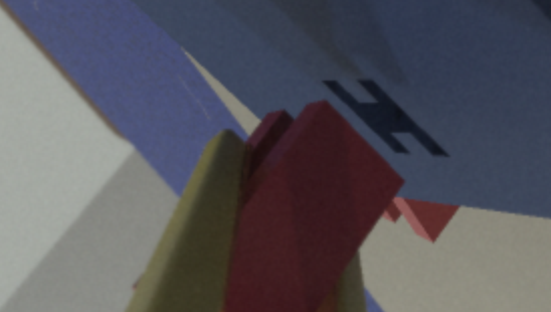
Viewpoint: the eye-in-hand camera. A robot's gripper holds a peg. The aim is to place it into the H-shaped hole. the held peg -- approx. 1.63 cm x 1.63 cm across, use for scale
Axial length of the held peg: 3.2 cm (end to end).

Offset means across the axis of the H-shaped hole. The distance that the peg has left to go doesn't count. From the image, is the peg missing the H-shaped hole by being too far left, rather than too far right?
Yes
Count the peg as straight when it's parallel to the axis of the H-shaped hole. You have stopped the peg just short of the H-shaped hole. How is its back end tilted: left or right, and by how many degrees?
Right, 1.5°
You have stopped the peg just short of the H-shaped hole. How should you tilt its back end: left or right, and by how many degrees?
Left, 1.5°
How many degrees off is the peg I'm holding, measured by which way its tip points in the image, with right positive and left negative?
-1.5°
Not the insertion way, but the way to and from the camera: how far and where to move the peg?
4.0 mm farther from the camera
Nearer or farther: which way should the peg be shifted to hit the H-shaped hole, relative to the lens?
Farther
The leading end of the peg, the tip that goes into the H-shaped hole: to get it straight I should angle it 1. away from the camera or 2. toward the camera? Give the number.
2
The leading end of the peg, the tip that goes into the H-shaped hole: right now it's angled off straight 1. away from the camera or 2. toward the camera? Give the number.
1
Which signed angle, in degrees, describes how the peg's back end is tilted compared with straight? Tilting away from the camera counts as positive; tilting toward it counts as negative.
-9.1°
